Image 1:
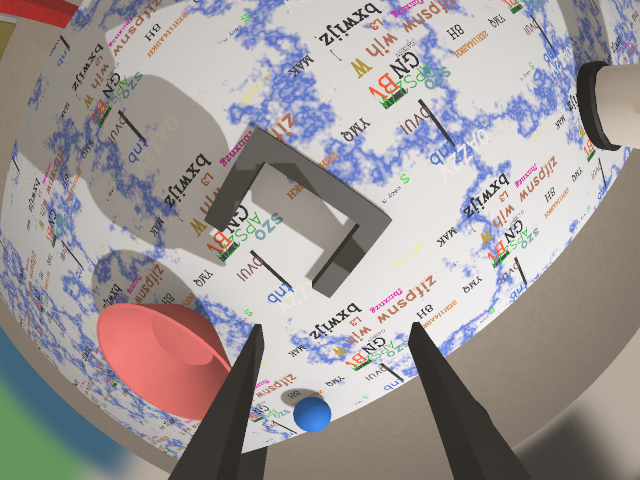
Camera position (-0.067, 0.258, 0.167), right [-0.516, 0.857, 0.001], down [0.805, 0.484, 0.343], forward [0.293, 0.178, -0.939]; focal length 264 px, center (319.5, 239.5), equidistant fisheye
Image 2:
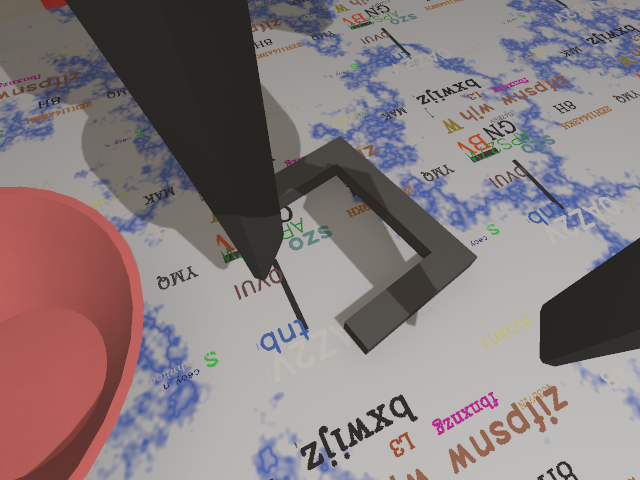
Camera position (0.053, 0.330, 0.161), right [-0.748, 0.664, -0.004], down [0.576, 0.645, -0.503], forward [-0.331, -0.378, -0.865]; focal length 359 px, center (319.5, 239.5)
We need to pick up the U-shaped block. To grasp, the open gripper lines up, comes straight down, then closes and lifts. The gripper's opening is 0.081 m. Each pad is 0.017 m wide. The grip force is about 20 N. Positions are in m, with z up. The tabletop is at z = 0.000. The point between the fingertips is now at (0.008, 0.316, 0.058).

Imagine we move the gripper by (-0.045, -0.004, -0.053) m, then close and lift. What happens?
It's held firmly, and lifts cleanly.
